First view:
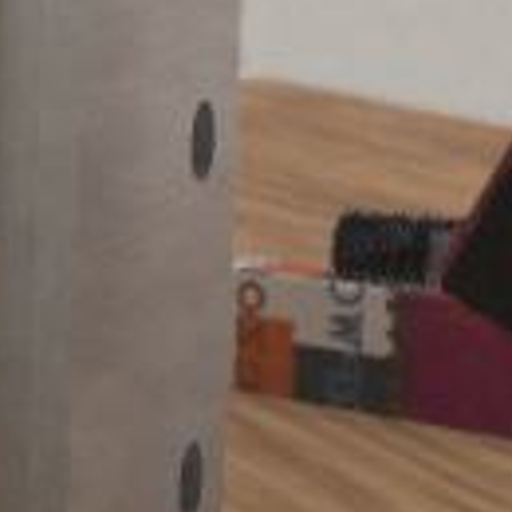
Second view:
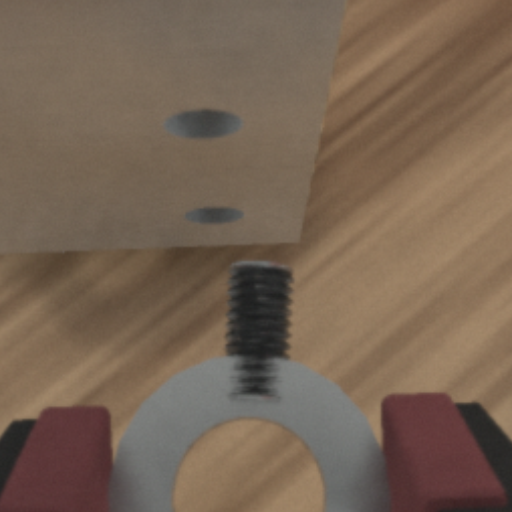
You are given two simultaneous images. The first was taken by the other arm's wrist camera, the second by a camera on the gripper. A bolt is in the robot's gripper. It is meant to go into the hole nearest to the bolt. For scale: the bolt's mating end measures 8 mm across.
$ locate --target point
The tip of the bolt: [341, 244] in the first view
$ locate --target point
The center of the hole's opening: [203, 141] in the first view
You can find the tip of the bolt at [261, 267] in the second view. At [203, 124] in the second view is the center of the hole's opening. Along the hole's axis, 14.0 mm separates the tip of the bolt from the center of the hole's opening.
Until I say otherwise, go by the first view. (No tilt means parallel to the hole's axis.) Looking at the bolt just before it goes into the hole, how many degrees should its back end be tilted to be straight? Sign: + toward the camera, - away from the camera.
-5°
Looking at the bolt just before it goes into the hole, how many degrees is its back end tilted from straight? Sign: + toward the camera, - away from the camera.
+5°
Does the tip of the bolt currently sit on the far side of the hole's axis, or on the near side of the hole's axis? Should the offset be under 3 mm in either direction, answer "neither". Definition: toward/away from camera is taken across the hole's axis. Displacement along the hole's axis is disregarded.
far side
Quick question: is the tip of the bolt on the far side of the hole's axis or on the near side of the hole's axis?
far side
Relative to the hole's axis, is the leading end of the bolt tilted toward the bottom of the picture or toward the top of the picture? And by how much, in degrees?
1° up
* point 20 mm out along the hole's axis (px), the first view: [388, 152]
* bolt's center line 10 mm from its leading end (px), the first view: [431, 252]
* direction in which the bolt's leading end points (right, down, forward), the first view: [-0.93, -0.06, 0.37]
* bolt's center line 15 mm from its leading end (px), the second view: [254, 399]
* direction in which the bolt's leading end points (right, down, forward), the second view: [0.06, -0.95, 0.31]
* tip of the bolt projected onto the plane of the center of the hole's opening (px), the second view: [256, 154]
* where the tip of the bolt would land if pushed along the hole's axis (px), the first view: [215, 235]
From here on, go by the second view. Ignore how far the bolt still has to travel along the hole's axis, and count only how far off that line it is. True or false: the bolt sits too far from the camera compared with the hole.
True
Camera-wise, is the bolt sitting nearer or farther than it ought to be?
farther
